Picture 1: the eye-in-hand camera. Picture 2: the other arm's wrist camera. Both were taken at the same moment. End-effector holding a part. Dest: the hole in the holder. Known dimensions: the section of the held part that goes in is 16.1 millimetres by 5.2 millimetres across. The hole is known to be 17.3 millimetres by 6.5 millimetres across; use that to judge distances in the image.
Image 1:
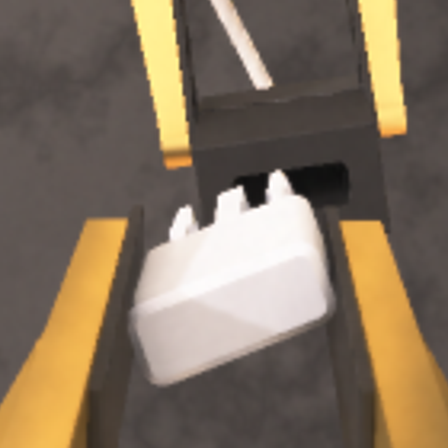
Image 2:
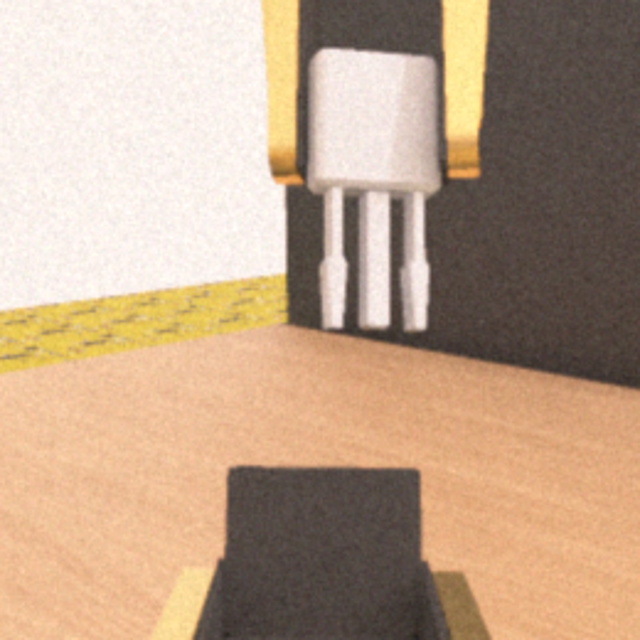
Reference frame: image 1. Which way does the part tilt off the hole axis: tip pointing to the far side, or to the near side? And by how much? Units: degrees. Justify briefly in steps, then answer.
Tip at (237, 208)
30 mm back along its center line: (233, 277)
If it were straight, that would be at (235, 296)
The difference has a component of 18.6 px to the near side
At about 9.41 px/mm, that's 18.6 / 9.41 = 2.0 mm
Its tail end leans asin(2.0 / 30) = 4° that way, so its tip points to the far side
Answer: 4 degrees to the far side
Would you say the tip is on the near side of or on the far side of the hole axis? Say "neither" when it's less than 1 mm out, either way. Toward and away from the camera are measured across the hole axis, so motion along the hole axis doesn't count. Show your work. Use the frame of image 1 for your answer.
Image 1: tip at (237, 208), hole at (291, 190)
Image 2: tip at (374, 328), hole at (324, 467)
Let g be the gap along the axis, d the offset away from image 1's camera, and s the offset to the right in image 1
s ≈ -7.8 mm
In image 1 it looks 1.3 mm out along the axis: 0.29 g + 0.96 d + 0.07 s = 1.3
In image 2 it looks 20.2 mm out along the axis: 1.0 g + 0.01 d = 20.2
Solving: g = 20.2 mm, d = -4.2 mm
Answer: Near side
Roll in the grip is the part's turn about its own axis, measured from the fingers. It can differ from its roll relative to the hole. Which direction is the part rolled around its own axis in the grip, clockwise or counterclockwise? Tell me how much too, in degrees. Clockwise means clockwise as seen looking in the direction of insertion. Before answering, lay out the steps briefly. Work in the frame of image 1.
Across its tip, its midline runs from (185, 228) to (288, 188)
Square in the fingers, that would run from (182, 208) to (292, 209)
So it's rolled about 22° counterclockwise
Answer: 22 degrees counterclockwise
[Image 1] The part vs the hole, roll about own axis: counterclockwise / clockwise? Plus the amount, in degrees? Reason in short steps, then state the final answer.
Across its tip, its midline runs from (185, 228) to (288, 188)
Matched to the hole, that would run from (182, 216) to (291, 200)
So it's rolled about 13° counterclockwise
Answer: 13 degrees counterclockwise
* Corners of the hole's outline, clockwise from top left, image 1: (230, 177), (346, 160), (353, 204), (237, 221)
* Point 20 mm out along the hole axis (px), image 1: (297, 236)
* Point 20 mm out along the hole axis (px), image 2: (325, 334)
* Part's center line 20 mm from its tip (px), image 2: (373, 199)
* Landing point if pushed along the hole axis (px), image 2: (374, 467)
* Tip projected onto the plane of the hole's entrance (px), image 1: (238, 165)
